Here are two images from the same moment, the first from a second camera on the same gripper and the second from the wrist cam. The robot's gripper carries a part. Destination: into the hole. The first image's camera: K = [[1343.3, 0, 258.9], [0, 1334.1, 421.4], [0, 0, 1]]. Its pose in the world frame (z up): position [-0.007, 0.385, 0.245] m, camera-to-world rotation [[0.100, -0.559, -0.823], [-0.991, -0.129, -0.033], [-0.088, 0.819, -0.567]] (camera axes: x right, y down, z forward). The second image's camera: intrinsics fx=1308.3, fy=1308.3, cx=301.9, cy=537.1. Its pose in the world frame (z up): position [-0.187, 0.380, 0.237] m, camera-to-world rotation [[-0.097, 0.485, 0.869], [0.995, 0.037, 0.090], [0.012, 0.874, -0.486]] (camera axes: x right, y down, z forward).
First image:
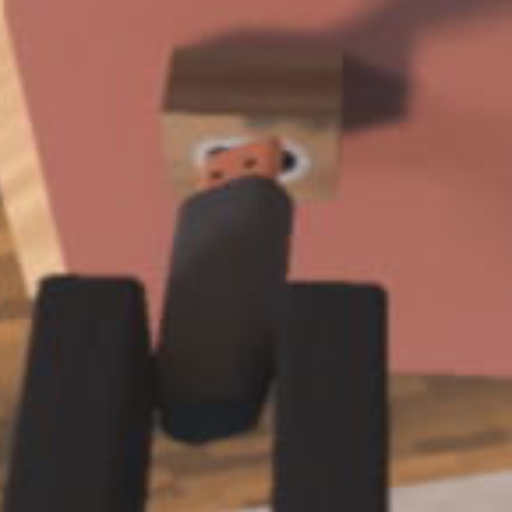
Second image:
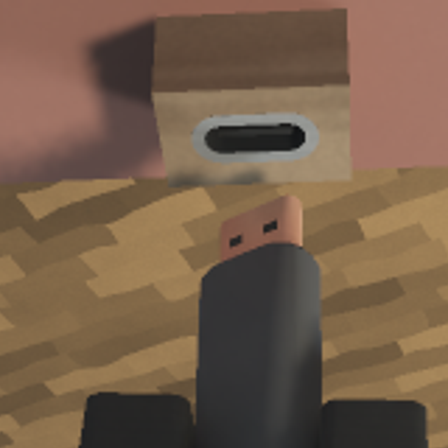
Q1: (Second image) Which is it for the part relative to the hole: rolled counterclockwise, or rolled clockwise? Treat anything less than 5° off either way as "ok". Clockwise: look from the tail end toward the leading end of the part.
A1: Counterclockwise
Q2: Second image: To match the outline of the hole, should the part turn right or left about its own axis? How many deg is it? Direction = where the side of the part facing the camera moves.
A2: 28° right
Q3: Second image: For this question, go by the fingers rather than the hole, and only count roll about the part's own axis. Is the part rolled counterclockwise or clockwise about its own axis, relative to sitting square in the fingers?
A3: Counterclockwise
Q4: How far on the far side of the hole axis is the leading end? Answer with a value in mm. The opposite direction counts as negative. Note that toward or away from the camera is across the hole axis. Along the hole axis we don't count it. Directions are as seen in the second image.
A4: 5.0
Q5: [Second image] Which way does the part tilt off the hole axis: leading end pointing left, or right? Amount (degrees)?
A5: 0°
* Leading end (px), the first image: x=242, y=153
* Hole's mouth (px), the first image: x=251, y=159
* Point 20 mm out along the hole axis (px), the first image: x=230, y=315
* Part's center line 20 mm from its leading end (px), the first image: x=222, y=315
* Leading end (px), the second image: x=260, y=214
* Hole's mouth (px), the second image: x=255, y=138
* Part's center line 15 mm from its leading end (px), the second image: x=259, y=346
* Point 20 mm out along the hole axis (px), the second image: x=253, y=314
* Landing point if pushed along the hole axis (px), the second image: x=260, y=179
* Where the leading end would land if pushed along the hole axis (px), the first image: x=247, y=121
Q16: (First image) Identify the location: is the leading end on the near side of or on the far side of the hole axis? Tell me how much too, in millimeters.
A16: 5.0 mm to the near side
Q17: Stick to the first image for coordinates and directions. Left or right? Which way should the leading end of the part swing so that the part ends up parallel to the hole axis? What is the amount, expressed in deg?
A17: 0°
